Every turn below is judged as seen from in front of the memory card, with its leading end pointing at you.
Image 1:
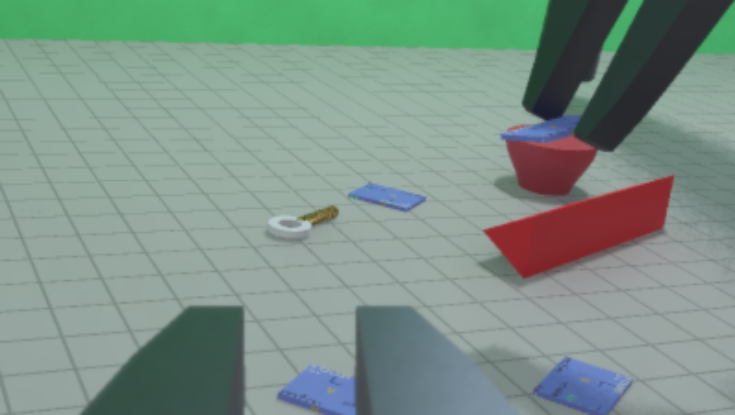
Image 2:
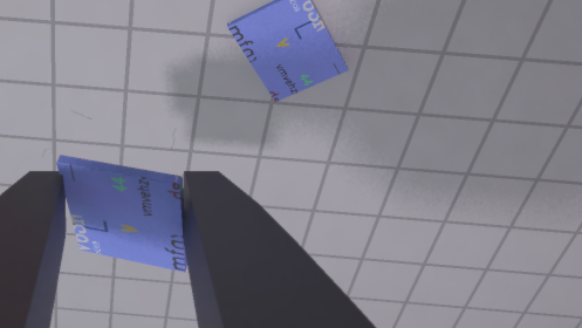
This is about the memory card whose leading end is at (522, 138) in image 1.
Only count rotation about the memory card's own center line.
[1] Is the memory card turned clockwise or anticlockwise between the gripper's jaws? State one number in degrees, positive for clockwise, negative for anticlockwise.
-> -16

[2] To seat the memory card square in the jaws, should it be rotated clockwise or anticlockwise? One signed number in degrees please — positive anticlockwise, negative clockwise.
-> -16
